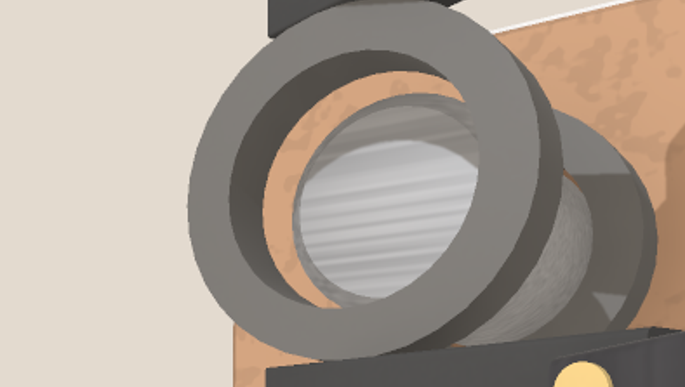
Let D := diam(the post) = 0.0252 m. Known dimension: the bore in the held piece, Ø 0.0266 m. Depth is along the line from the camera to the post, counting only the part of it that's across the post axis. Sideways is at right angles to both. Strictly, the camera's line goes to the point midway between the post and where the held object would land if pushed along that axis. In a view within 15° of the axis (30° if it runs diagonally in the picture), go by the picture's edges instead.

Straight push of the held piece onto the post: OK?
Yes. It's lined up and straight, so slide it straight on.

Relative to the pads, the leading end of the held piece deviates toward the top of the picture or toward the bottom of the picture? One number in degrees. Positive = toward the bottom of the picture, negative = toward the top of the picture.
0

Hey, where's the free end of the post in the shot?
(389, 202)

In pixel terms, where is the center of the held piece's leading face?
(375, 194)

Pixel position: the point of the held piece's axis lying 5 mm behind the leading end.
(354, 184)

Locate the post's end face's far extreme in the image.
(313, 164)

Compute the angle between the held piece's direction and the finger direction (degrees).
69

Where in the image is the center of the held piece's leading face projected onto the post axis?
(375, 195)

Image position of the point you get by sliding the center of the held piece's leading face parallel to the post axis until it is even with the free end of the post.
(389, 201)
